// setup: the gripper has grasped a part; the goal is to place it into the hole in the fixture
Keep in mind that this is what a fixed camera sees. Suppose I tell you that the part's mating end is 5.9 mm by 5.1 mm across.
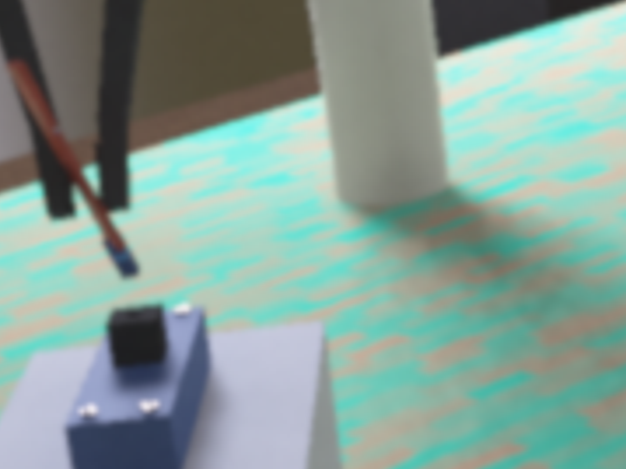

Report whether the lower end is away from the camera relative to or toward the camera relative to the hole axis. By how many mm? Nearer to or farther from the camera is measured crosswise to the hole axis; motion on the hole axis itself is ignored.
Hard to tell from this view: probably between 11.0 mm toward and 3.0 mm away. A closer look or another angle would help.
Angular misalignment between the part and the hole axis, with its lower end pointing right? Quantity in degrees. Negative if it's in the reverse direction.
19.7
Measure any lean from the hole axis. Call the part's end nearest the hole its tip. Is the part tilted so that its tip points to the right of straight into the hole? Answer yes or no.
yes
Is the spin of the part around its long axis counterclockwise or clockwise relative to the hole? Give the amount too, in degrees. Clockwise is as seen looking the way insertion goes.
Hard to tell from this view: somewhere between 18.0 degrees counterclockwise and 90.0 degrees counterclockwise. I'd look again from closer, or from another side.
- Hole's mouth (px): (134, 313)
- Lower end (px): (134, 274)
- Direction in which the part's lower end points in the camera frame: [0.47, 0.79, 0.40]
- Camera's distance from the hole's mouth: 56.7 cm
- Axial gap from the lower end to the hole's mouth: 10.6 mm
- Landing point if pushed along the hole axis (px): (140, 313)
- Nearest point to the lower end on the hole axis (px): (128, 275)
